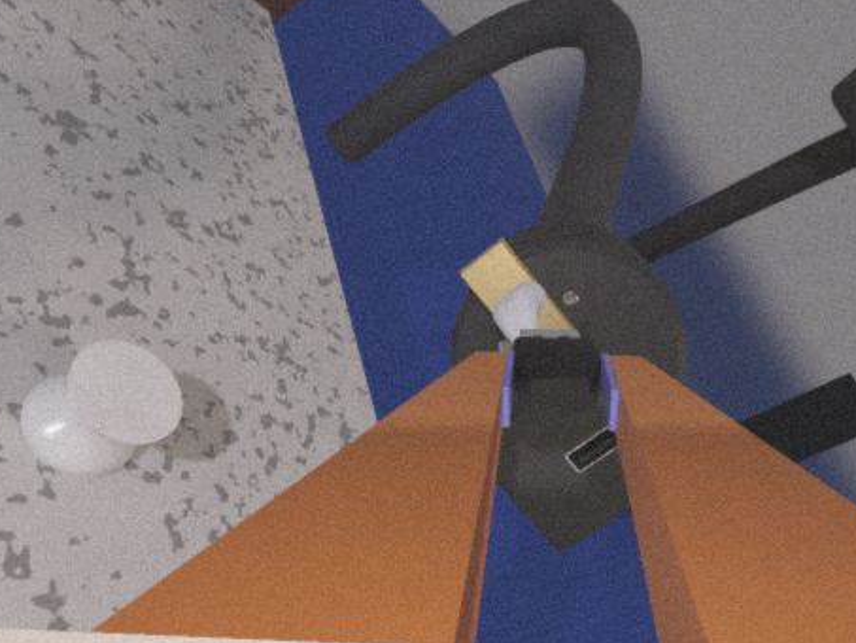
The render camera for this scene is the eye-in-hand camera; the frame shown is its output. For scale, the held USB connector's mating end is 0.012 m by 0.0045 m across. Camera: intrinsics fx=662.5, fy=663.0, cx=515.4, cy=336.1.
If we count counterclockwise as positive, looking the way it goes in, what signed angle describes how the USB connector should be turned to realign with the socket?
40°
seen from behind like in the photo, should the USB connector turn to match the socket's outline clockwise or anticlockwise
anticlockwise
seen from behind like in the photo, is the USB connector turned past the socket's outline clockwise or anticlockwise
clockwise
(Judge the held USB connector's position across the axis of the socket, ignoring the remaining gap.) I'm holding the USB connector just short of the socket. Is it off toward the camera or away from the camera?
It's off toward the camera.
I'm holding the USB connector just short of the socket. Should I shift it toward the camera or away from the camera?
I should shift it away from the camera.
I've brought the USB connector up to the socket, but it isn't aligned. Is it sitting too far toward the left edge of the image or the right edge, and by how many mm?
The left edge, 7 mm
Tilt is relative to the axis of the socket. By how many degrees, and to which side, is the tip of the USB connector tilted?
3° to the left
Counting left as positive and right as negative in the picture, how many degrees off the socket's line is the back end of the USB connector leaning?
-3°
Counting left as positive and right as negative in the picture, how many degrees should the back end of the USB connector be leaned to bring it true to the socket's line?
3°
